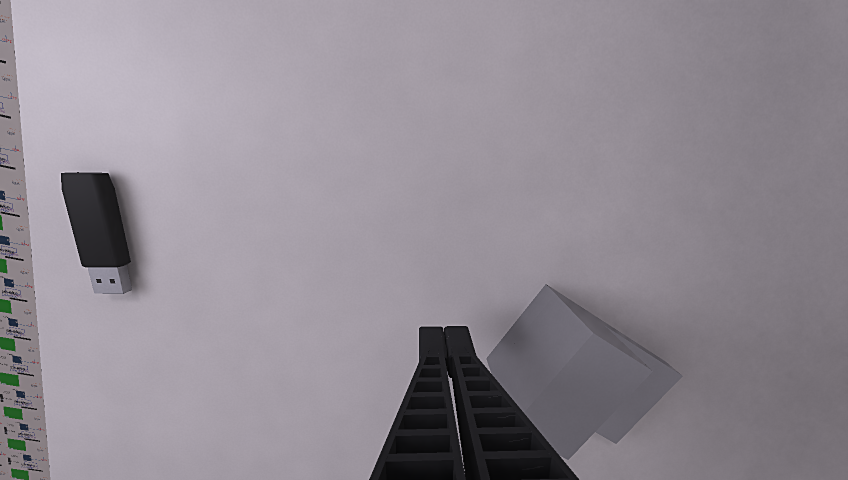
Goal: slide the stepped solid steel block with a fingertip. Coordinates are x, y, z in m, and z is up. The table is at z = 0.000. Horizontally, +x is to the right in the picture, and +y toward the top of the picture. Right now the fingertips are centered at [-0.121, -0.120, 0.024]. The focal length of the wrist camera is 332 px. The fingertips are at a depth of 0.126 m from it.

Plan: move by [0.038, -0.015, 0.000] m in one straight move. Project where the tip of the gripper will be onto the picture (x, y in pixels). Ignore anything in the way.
[540, 367]

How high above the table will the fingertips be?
0.024 m

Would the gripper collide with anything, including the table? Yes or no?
Yes
